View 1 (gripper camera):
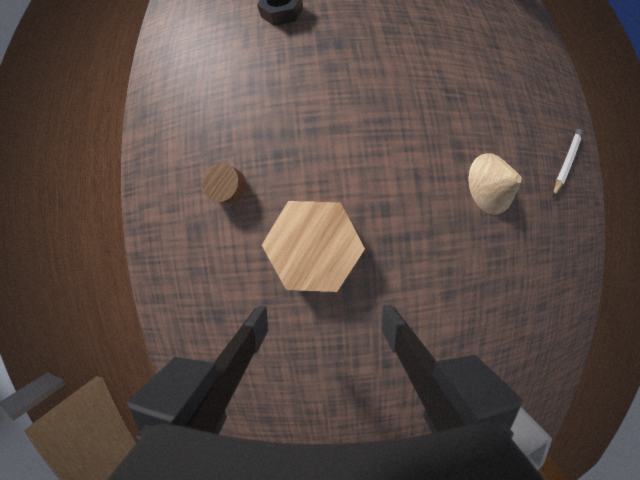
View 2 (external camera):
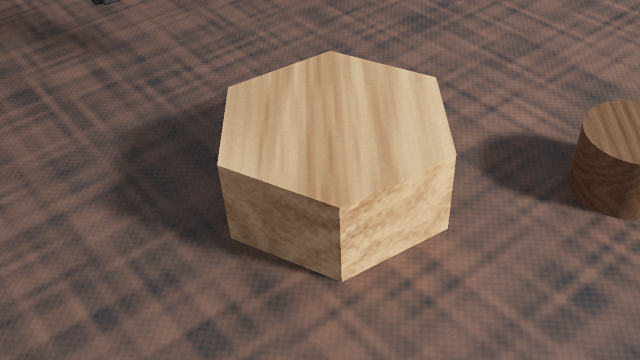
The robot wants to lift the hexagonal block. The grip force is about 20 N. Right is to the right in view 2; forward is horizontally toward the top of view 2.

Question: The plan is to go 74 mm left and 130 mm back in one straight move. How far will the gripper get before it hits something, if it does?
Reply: All the way
